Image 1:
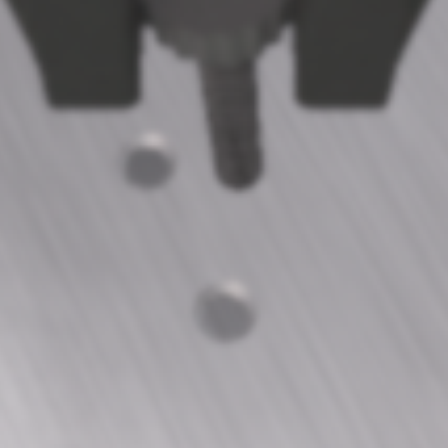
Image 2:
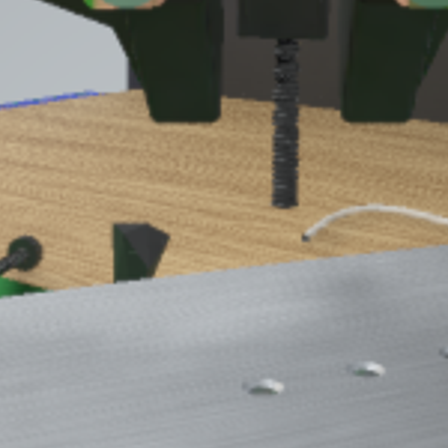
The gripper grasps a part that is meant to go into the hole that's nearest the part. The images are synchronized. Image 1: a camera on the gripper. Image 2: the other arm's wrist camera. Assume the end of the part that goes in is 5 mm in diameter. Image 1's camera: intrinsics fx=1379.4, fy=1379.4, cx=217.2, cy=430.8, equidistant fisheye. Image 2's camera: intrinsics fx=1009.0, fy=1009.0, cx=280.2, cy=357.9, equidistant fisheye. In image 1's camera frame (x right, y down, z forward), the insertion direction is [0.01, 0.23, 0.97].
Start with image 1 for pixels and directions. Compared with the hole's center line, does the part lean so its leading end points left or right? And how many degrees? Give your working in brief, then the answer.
Leading end at (239, 170)
30 mm back along its center line: (221, 17)
If it were straight, that would be at (240, 11)
The difference has a component of 18.6 px left
At about 12.95 px/mm, that's 18.6 / 12.95 = 1.4 mm
Its rear end leans asin(1.4 / 30) = 3° that way, so its leading end points right
Answer: 3° right
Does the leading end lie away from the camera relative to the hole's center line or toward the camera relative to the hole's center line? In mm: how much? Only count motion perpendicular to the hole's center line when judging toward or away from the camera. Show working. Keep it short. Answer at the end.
Image 1: leading end at (239, 170), hole at (225, 311)
Image 2: leading end at (284, 206), hole at (262, 387)
Let g be the gap along the axis, d the offset away from image 1's camera, and s the offset to the right in image 1
s ≈ 1.5 mm
In image 1 it looks 13.8 mm out along the axis: 0.32 g + 0.95 d - 0.01 s = 13.8
In image 2 it looks 31.1 mm out along the axis: 0.92 g - 0.4 s = 31.1
Solving: g = 34.5 mm, d = 2.9 mm
Answer: 2.9 mm away
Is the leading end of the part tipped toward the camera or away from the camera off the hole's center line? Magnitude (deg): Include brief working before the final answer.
If it were straight, the part would be seen about 24° from end-on
It's seen about 24° from end-on
Its rear end leans 24 - 24 = 0°
Answer: 0°
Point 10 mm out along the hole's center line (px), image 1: (224, 284)
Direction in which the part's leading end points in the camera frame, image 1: [0.06, 0.22, 0.97]
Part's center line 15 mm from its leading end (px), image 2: (285, 119)
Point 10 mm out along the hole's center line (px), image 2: (263, 336)
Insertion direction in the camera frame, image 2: [-0.03, 0.93, 0.37]
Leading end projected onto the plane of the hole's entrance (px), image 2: (279, 391)
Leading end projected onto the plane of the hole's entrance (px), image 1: (238, 287)
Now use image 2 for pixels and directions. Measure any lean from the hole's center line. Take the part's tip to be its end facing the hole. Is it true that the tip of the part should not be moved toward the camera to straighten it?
Yes
